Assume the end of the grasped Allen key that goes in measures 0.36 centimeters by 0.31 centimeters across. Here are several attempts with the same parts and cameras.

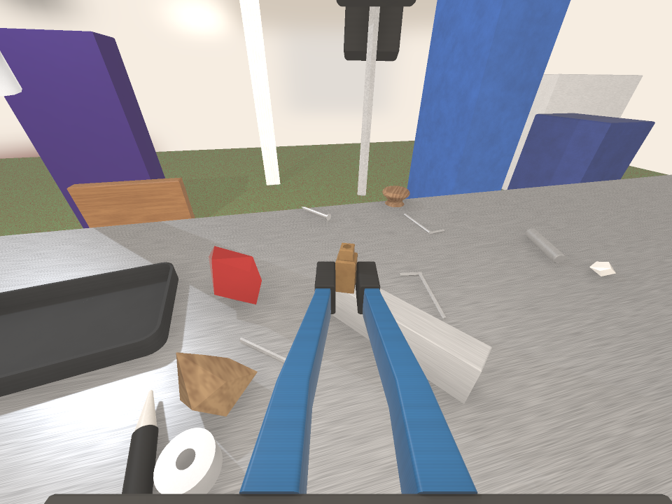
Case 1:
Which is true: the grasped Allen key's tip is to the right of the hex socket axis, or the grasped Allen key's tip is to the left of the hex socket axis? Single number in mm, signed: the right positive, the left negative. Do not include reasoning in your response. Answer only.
4.8
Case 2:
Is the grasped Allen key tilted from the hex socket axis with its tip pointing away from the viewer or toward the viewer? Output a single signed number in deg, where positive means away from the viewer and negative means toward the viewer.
-14
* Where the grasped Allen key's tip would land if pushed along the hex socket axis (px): (357, 256)

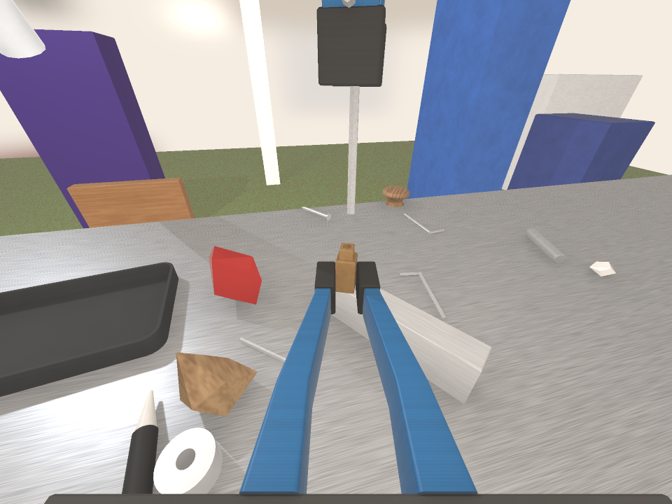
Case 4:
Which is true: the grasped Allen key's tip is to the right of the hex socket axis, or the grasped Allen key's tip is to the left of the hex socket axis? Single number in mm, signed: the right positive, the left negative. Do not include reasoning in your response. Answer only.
1.0
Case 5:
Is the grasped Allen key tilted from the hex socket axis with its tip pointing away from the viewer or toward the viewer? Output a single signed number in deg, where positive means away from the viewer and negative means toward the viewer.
-7
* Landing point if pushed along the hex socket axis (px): (349, 245)

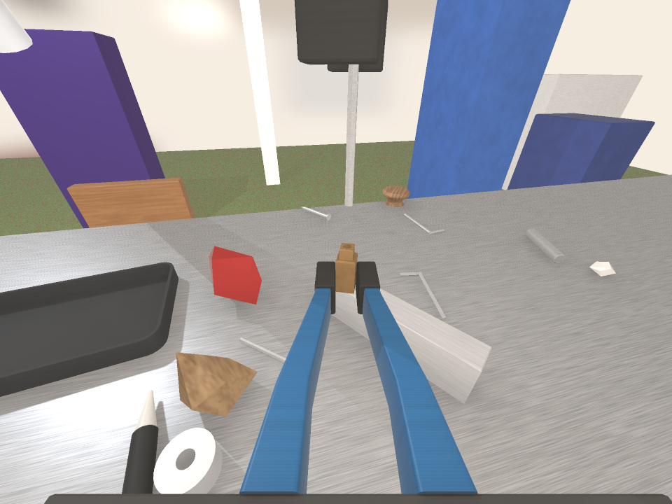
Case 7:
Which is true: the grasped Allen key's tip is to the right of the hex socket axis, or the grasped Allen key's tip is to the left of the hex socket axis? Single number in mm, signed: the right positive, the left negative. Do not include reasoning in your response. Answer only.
0.0
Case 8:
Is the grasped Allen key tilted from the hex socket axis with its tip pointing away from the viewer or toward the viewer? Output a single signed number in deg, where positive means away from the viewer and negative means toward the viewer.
0
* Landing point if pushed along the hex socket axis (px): (347, 246)

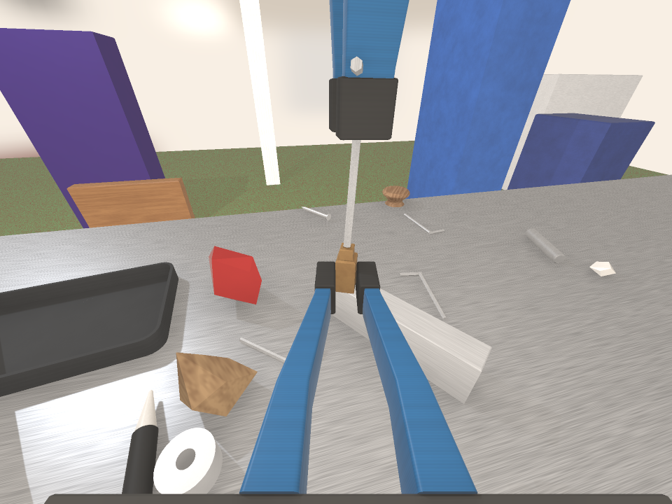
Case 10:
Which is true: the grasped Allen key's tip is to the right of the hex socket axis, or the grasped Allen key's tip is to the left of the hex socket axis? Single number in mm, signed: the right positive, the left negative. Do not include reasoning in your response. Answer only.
-0.1
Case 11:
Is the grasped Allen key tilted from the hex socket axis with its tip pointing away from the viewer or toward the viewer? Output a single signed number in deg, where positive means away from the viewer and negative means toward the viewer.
-10
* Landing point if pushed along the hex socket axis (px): (347, 248)

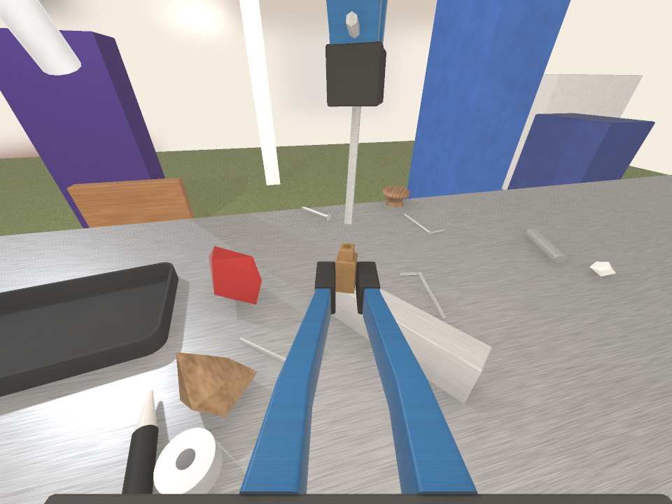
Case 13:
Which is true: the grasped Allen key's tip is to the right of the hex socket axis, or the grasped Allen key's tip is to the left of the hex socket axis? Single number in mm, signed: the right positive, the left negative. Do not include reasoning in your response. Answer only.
0.0
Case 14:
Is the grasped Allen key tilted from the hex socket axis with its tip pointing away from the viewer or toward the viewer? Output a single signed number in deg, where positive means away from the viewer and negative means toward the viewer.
-15
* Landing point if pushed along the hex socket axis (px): (347, 246)

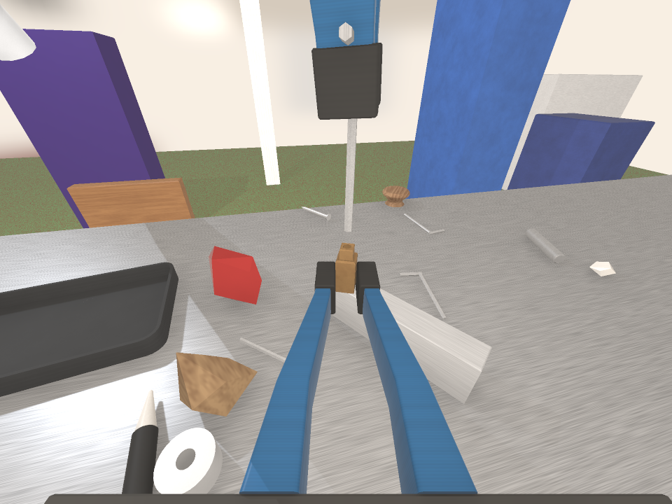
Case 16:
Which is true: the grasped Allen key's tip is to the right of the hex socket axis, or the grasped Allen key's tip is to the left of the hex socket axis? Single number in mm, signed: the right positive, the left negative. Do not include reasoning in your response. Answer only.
0.1
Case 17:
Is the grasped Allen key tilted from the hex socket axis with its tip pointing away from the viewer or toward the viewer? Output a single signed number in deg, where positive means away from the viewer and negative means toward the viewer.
-2
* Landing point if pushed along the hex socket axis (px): (347, 248)

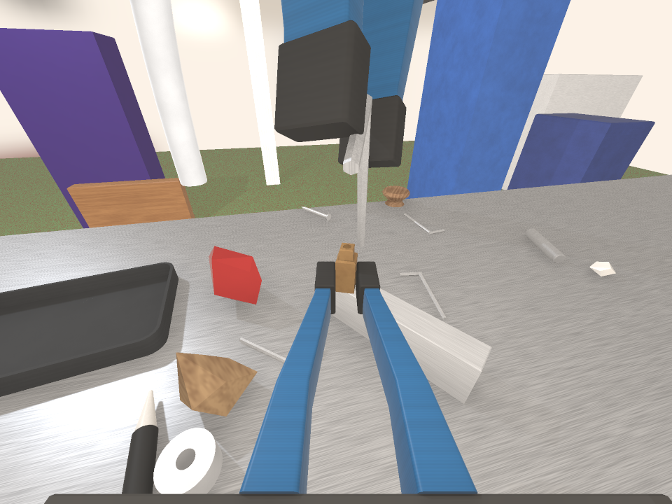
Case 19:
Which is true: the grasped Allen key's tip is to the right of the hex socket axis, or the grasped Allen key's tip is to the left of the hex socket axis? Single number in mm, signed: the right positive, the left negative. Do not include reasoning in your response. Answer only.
6.0
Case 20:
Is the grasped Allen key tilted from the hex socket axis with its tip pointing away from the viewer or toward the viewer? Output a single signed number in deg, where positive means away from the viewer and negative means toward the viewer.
27
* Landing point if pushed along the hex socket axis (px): (360, 247)

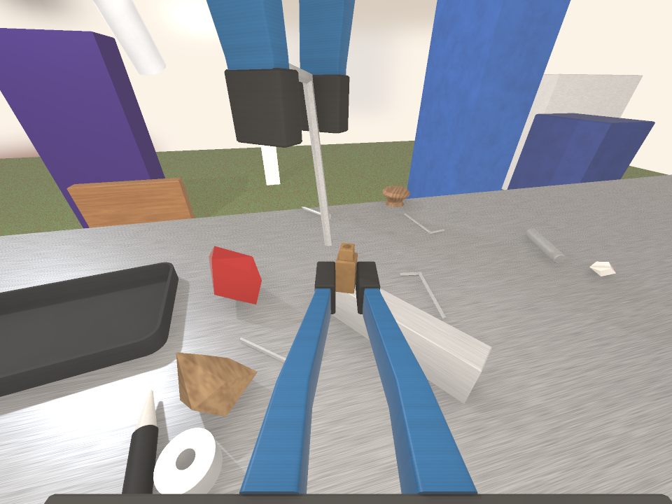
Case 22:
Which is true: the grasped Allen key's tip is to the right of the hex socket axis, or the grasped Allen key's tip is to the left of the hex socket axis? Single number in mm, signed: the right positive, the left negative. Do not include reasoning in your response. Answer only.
-8.3
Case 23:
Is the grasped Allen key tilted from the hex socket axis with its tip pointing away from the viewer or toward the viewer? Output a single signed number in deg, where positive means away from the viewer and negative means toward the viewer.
-4
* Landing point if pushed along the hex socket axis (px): (328, 247)
